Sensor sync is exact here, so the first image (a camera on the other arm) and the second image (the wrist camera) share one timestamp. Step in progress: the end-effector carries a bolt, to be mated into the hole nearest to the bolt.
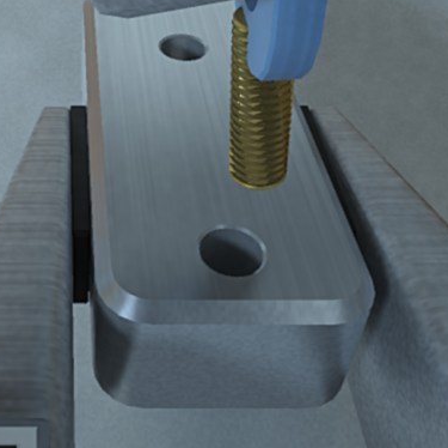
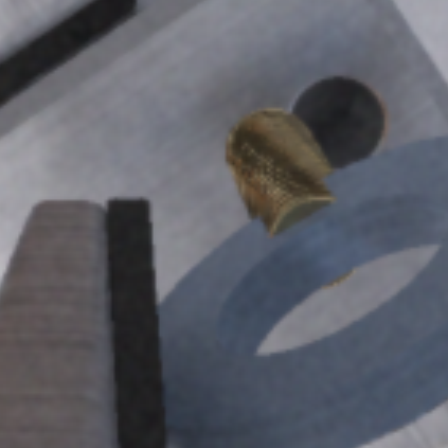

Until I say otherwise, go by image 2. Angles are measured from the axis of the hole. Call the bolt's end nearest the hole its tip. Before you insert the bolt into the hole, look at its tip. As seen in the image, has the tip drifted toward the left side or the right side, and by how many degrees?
The left side, 2 degrees
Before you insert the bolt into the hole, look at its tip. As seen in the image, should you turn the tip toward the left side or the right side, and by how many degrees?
The right side, 2 degrees
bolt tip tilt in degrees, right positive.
-2
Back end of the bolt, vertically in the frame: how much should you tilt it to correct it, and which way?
6°, up
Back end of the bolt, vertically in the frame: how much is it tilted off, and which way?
6°, down
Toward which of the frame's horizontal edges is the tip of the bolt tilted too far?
Toward the top edge
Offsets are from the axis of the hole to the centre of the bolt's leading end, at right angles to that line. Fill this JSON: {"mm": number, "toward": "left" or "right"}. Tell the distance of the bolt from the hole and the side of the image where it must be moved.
{"mm": 6, "toward": "right"}
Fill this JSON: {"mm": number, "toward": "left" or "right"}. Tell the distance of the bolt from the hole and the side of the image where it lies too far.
{"mm": 6, "toward": "left"}
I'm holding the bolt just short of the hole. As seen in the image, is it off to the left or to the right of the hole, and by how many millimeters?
To the left, 6 mm
